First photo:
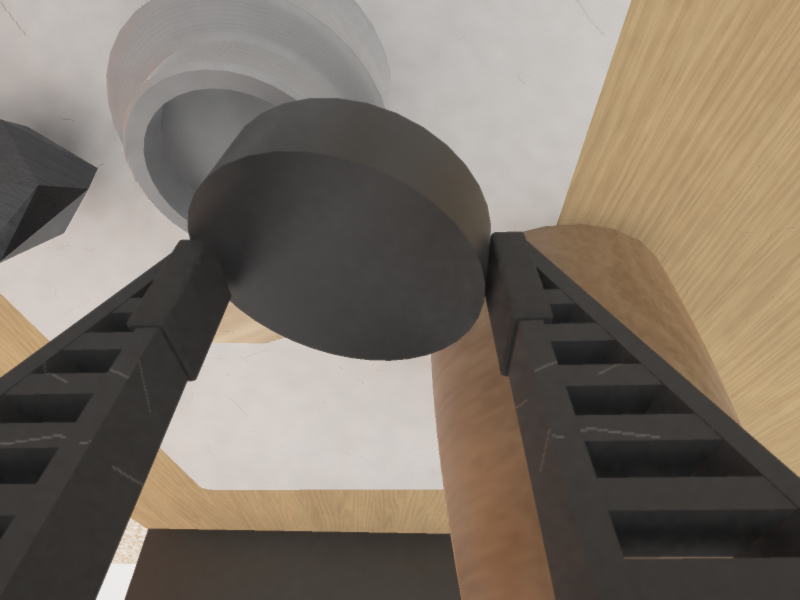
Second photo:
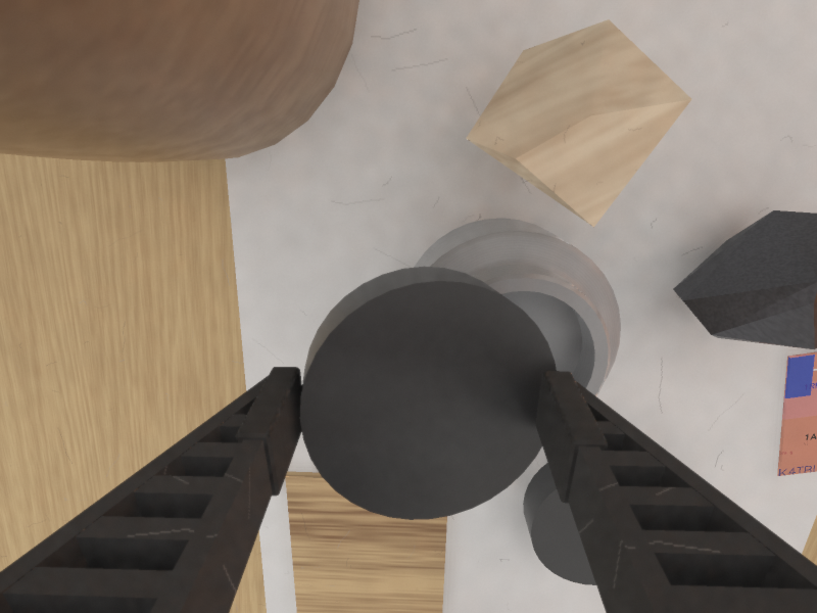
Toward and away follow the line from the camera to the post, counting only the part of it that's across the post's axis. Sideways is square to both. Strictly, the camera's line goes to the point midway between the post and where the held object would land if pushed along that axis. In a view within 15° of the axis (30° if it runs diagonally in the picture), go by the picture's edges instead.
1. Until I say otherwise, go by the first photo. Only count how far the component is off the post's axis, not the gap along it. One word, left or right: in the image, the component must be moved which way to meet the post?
left
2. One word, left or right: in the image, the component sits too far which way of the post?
right
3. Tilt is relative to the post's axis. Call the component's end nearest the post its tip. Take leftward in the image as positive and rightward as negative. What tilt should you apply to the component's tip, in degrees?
9°
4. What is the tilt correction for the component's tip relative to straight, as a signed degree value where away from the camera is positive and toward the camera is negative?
+6°
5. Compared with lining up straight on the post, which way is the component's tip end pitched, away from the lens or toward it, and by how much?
Toward the lens, 6°
